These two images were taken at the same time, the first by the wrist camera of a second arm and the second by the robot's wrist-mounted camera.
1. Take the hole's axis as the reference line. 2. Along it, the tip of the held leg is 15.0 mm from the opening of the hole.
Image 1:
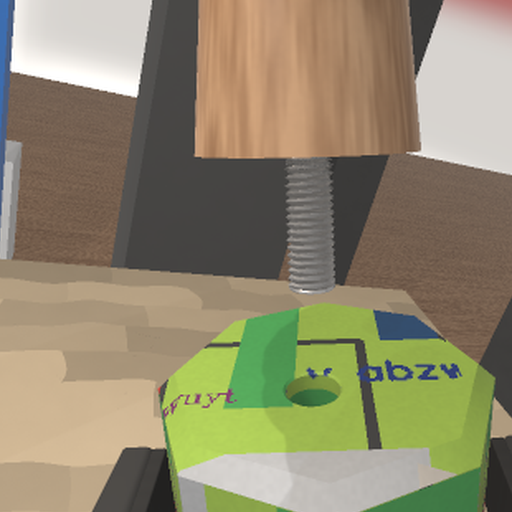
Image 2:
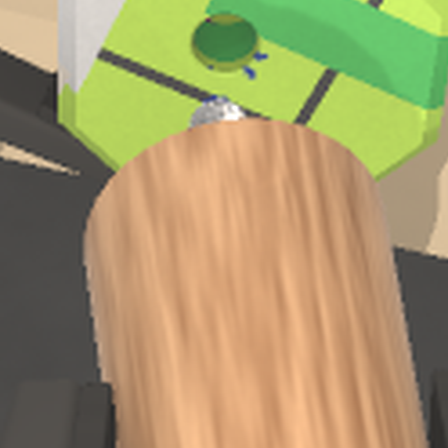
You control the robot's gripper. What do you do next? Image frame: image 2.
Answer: Swing the held leg's tail end 7 degrees left and 4 degrees to the near side, pivoting on its tip. Shift the held leg 1 mm right. Then slide it straight in.
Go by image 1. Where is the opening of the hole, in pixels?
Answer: [313, 388]
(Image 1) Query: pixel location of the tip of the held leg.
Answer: [312, 288]
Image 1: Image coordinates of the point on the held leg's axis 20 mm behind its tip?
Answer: [307, 126]
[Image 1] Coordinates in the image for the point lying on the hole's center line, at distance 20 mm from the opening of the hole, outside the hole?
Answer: [307, 249]
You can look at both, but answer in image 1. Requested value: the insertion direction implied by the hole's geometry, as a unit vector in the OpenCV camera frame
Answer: [0.03, 0.95, 0.31]
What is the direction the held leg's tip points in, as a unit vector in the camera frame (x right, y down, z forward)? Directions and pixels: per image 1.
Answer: [0.02, 0.98, 0.18]
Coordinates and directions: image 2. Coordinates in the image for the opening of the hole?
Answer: [225, 45]
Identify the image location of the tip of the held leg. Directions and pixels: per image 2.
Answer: [217, 122]
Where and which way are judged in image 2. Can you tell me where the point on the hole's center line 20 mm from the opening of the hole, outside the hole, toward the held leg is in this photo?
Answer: [223, 150]
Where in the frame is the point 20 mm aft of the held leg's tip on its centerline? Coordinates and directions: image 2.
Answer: [241, 265]
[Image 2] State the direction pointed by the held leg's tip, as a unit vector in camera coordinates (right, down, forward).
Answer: [-0.13, -0.51, 0.85]
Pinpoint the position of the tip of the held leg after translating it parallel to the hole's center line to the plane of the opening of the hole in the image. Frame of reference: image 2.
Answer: [219, 46]
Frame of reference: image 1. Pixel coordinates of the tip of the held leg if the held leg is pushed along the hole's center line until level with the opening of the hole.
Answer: [316, 390]
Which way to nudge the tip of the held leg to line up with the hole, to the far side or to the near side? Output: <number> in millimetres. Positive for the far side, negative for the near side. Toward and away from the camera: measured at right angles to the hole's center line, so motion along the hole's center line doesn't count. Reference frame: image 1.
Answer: 0
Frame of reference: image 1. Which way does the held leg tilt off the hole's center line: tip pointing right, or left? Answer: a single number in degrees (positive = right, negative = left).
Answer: -1
